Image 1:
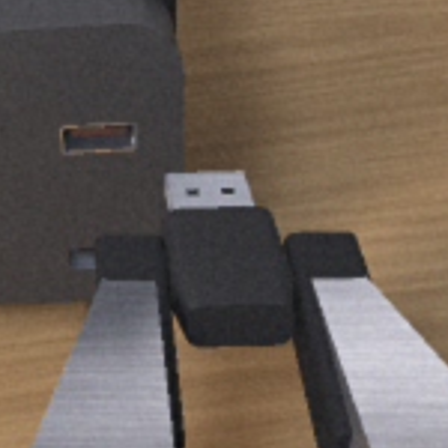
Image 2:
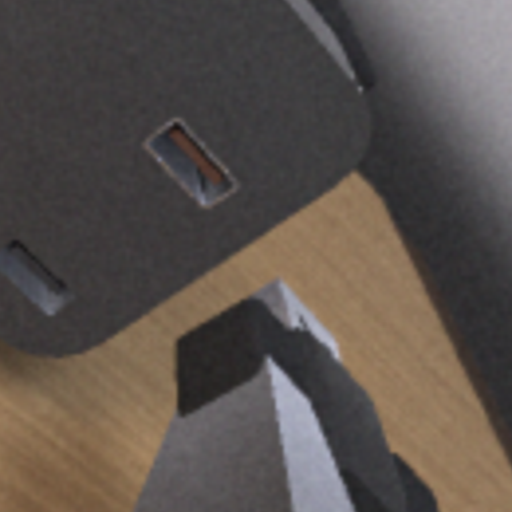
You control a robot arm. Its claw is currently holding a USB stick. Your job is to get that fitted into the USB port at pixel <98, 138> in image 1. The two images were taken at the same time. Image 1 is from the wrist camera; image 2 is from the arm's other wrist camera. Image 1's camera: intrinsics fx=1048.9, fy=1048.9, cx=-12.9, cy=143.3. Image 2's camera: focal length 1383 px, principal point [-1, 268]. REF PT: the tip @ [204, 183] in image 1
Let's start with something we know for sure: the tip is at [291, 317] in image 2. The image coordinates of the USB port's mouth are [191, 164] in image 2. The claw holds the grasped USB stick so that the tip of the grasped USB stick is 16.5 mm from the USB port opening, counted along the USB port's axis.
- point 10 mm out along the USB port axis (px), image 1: [102, 170]
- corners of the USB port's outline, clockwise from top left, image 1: [62, 128], [134, 124], [134, 147], [64, 151]
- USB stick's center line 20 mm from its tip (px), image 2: [323, 428]
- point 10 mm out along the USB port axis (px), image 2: [200, 207]
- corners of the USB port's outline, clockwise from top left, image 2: [146, 143], [176, 120], [236, 185], [205, 206]
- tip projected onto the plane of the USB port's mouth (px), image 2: [269, 241]
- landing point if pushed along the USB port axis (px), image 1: [191, 129]
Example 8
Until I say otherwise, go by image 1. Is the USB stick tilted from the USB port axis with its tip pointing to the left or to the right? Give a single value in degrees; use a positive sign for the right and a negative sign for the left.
0
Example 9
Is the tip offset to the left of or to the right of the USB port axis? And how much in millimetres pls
right, 16 mm
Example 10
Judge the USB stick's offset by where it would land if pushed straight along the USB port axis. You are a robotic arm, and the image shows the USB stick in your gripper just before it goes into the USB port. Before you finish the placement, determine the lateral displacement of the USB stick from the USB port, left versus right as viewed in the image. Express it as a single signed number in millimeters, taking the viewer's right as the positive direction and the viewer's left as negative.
+16 mm
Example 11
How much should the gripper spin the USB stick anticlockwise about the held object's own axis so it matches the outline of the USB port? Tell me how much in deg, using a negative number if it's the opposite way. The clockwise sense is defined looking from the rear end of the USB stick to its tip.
1
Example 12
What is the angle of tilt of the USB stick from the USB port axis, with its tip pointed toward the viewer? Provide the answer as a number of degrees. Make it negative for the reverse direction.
0
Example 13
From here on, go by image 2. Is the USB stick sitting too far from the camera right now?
Yes
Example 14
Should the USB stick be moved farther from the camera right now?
No
